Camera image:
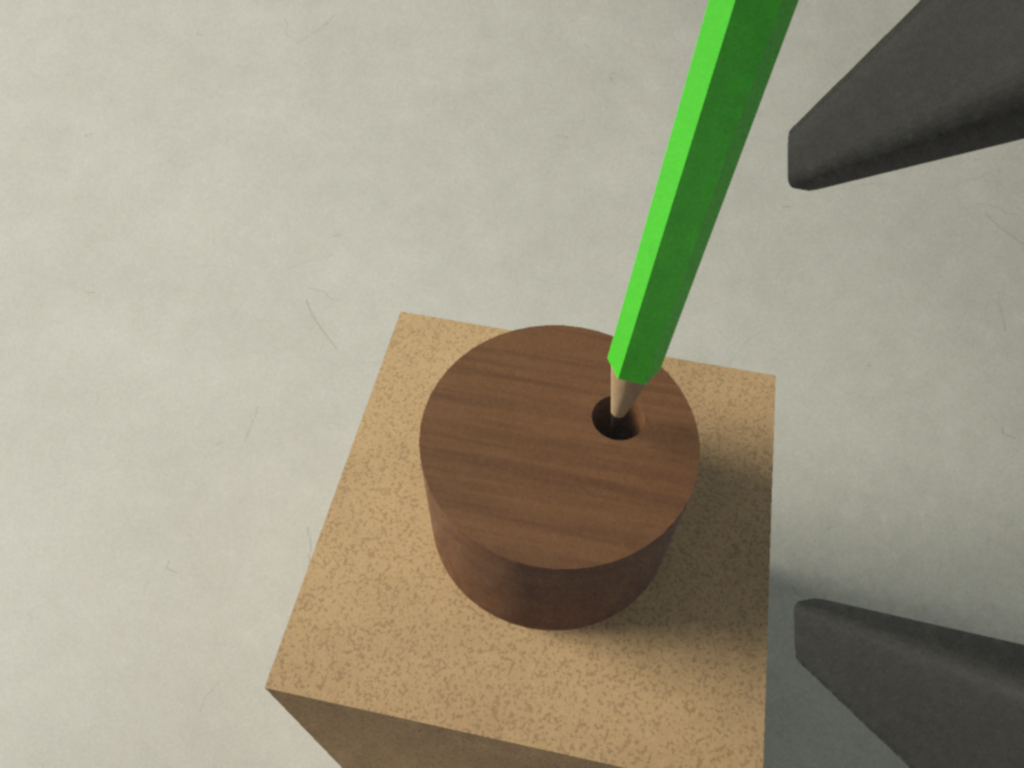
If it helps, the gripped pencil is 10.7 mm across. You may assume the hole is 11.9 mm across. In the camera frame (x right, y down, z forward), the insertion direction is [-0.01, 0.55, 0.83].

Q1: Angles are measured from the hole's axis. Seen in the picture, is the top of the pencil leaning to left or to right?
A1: right
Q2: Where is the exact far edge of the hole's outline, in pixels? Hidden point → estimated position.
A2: [622, 396]
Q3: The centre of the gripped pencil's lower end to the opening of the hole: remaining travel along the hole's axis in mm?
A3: 2.0 mm
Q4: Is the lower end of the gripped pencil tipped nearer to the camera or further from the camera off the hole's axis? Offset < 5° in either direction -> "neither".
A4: neither
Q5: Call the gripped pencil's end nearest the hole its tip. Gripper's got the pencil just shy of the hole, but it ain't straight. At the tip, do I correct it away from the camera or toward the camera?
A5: Away
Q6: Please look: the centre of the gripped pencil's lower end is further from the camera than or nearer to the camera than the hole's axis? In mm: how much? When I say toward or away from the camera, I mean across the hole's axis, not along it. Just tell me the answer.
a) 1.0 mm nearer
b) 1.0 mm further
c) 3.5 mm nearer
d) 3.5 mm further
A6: c
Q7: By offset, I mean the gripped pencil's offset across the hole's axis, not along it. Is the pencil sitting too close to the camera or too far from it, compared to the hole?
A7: Too close
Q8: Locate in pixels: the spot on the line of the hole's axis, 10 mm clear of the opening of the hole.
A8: [623, 393]
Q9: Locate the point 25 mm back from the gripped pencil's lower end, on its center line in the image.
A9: [636, 355]
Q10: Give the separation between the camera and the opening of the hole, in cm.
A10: 18.5 cm
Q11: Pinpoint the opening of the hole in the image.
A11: [618, 417]
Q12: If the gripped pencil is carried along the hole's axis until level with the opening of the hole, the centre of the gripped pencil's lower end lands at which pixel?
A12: [612, 430]
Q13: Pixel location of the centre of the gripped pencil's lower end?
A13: [613, 425]
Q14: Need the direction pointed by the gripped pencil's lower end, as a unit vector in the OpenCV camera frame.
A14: [-0.08, 0.58, 0.81]
